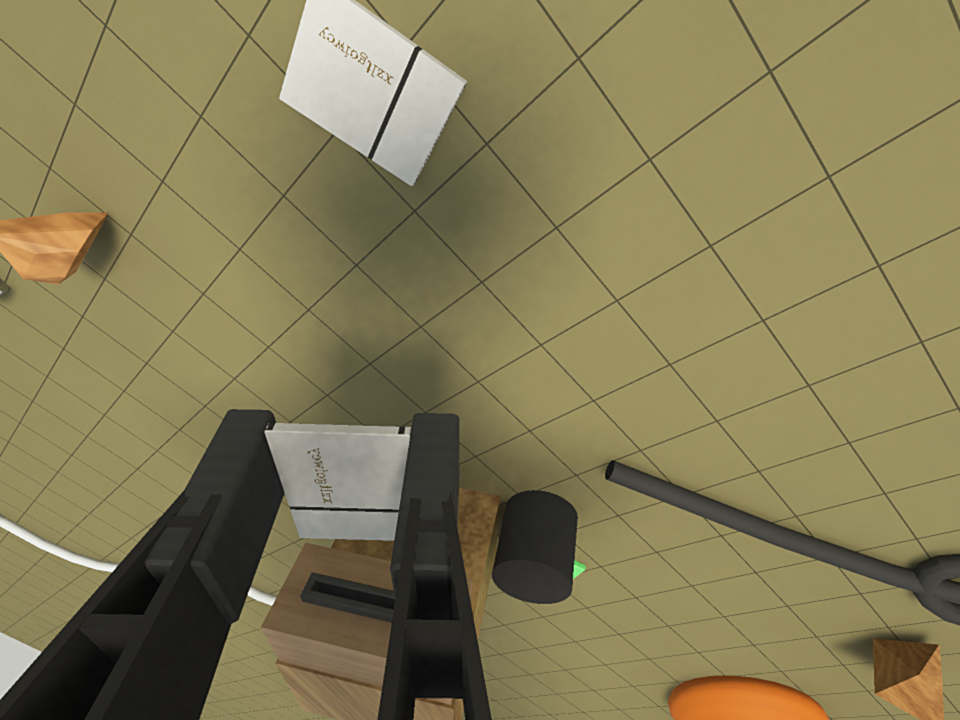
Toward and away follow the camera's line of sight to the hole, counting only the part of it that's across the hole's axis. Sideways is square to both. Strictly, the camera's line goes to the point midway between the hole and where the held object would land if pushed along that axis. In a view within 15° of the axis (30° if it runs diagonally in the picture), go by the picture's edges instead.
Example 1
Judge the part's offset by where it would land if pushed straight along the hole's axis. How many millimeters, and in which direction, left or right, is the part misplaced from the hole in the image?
3.2 mm, right
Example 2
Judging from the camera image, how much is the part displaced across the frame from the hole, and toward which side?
3.2 mm toward the right
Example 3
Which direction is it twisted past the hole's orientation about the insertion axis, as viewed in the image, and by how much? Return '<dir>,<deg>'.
counterclockwise,12
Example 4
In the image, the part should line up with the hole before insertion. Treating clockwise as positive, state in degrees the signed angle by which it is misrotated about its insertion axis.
-12°
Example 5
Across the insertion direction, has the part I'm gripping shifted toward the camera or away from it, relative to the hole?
It has shifted toward the camera.
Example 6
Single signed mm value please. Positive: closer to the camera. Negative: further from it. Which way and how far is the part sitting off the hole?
3.3
